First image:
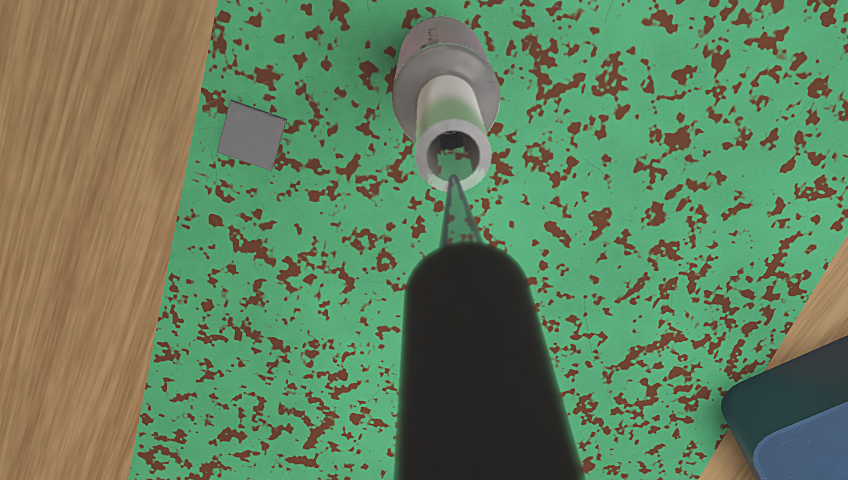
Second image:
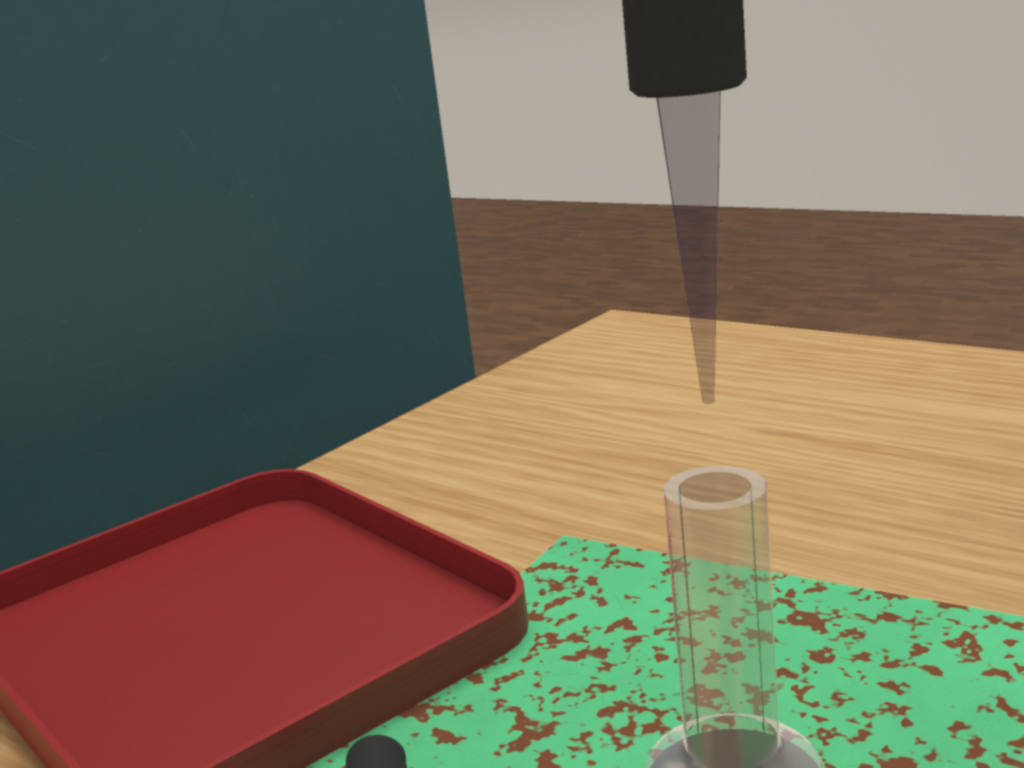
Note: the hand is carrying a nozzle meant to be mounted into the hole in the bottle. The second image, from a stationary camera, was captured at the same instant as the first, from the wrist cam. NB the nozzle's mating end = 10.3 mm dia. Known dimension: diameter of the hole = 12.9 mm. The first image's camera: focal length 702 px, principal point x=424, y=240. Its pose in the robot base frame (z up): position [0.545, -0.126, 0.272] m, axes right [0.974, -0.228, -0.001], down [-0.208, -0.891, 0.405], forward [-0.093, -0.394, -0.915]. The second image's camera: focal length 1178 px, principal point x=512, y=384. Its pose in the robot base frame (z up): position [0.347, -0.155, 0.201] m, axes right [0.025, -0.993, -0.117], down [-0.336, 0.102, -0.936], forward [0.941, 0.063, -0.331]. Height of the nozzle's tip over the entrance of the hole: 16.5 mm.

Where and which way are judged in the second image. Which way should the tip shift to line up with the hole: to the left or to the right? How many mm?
right, 0.1 mm
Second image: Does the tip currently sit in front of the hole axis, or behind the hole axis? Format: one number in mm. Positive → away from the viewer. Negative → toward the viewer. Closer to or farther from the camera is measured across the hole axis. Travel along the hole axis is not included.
-0.5
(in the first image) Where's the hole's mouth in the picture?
x=453, y=156
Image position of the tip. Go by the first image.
x=453, y=178
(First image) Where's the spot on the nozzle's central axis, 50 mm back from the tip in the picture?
x=465, y=285
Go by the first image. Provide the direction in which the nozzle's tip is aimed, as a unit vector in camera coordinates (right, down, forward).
[0.00, -0.41, 0.91]
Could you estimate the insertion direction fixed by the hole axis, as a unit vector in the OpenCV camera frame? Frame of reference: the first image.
[0.00, -0.40, 0.91]
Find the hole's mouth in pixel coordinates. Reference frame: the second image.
x=714, y=486
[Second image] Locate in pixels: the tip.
x=708, y=402
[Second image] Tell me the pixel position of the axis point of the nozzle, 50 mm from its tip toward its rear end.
x=689, y=110
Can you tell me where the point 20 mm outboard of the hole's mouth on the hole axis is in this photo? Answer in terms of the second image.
x=707, y=381
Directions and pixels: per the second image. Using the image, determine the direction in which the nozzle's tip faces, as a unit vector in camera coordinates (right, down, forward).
[0.12, 0.94, 0.33]
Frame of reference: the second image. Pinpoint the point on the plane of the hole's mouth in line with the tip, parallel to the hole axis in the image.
x=714, y=488
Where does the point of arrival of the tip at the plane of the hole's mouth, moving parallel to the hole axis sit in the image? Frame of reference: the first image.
x=451, y=156
